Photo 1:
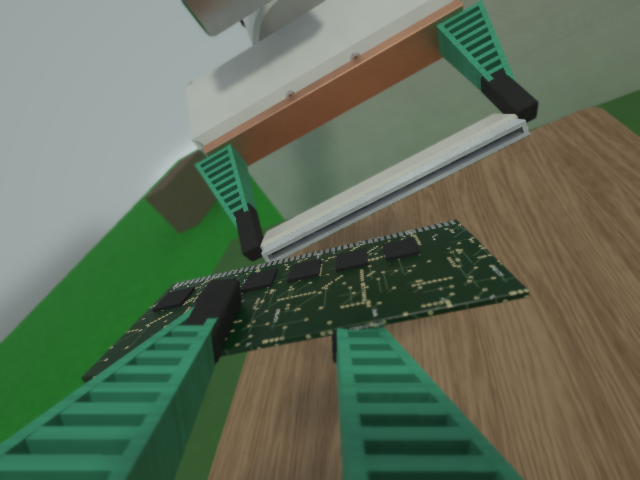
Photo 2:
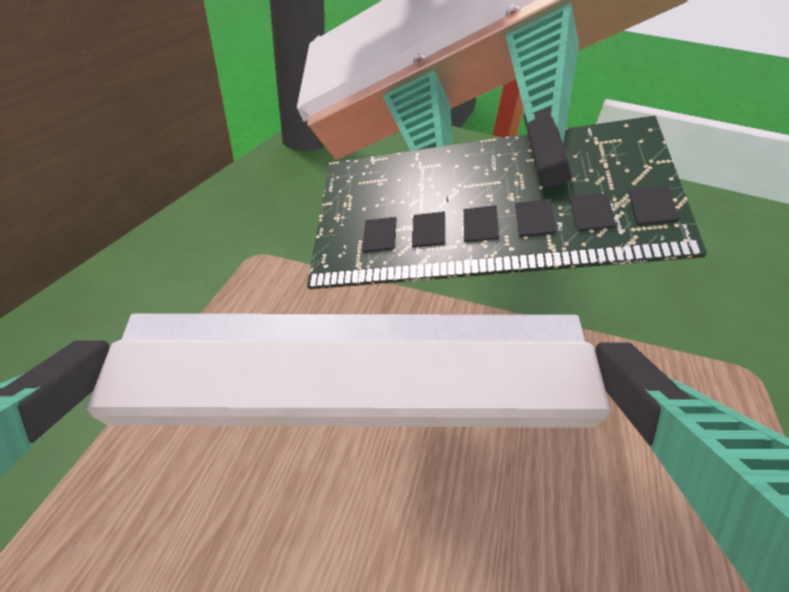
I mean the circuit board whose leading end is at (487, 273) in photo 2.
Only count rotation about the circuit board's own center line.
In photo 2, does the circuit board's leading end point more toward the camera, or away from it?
Toward
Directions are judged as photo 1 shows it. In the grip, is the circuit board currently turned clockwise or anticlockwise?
Anticlockwise
